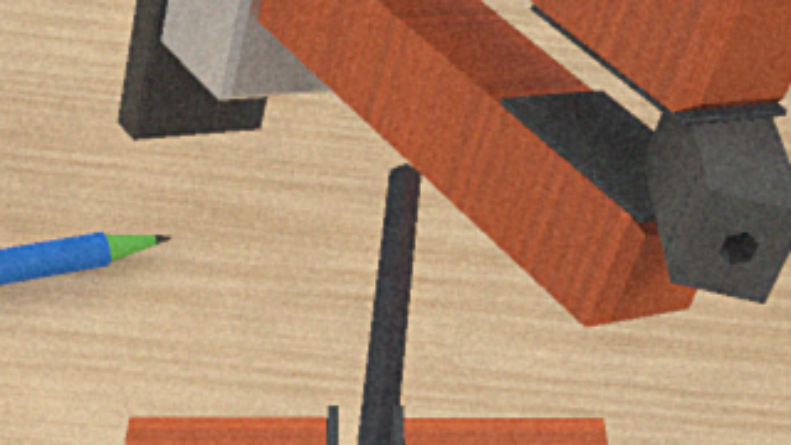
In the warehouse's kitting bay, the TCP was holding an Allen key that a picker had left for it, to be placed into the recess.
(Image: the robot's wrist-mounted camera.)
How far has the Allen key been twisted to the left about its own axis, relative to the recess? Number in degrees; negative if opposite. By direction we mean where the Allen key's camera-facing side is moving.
10
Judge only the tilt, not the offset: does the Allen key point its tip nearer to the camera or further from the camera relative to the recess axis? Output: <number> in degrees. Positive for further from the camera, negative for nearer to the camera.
-4
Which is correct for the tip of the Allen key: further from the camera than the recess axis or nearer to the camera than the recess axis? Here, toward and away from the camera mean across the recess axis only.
nearer
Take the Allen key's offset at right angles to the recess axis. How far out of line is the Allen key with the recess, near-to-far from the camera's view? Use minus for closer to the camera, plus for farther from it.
-13 mm
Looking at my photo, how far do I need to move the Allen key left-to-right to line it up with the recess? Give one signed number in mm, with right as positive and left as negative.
+27 mm
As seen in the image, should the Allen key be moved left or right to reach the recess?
Right
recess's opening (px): [738, 248]
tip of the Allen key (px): [404, 178]
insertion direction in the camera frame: [0.05, -0.66, 0.75]
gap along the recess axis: 1 mm
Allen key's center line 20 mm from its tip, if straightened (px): [403, 303]
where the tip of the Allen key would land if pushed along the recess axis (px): [404, 173]
